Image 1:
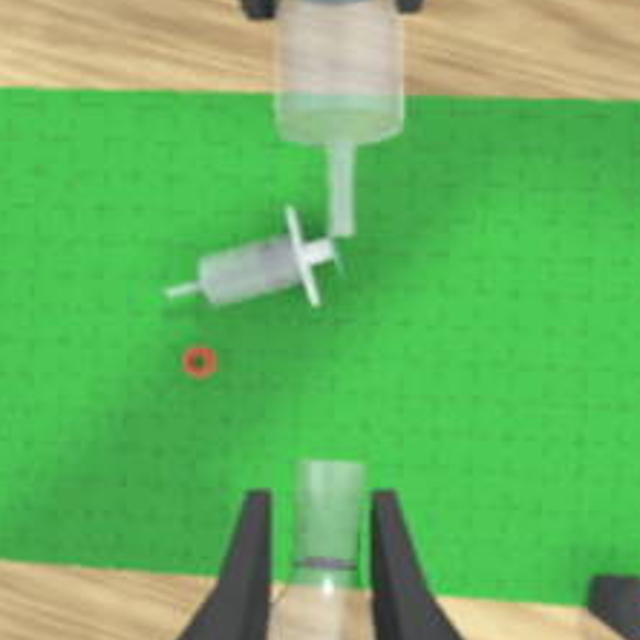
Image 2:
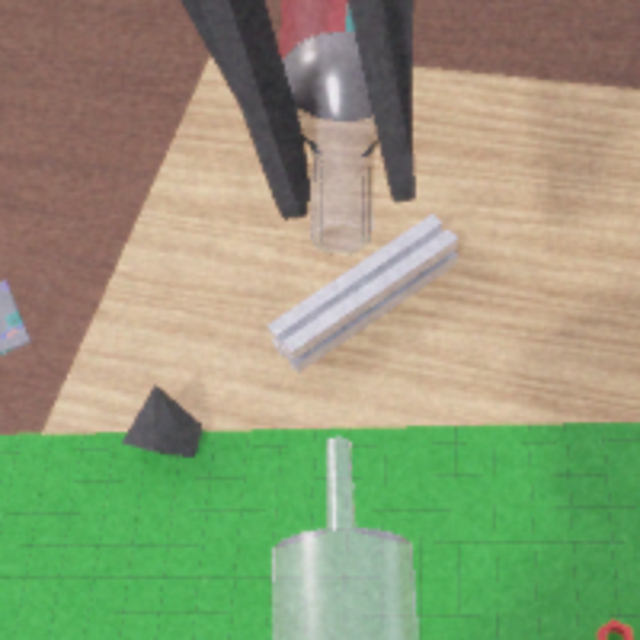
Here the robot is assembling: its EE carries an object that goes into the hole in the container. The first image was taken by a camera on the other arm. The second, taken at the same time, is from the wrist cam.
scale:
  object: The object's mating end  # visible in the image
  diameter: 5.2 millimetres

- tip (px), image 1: (341,235)
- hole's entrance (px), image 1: (331,461)
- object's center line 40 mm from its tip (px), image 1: (338,22)
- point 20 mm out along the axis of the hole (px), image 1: (337,349)
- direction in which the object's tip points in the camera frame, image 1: [0.01, 1.00, -0.08]
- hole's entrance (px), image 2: (341,240)
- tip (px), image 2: (337,442)
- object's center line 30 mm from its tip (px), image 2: (344,608)
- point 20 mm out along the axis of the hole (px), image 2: (339,336)
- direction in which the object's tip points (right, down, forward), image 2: [-0.03, -0.93, 0.36]
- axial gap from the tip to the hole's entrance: 41.0 mm
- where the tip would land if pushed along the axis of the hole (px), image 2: (341,236)
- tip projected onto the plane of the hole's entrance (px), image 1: (329,461)
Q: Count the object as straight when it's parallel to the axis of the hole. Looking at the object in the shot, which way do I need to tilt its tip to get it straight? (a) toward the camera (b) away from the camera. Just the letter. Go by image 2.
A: a
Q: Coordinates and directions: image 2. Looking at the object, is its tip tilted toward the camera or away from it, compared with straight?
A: away
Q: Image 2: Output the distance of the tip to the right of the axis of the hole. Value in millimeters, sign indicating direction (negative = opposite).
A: 0.0
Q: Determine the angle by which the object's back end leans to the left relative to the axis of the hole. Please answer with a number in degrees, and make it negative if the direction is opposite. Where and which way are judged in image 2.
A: -3
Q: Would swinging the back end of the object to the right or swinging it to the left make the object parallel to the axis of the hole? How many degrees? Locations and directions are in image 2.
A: left, 3°
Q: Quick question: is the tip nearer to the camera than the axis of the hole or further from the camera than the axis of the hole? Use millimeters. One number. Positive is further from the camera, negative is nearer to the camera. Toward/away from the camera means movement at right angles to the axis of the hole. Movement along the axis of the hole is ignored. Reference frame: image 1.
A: -1.3
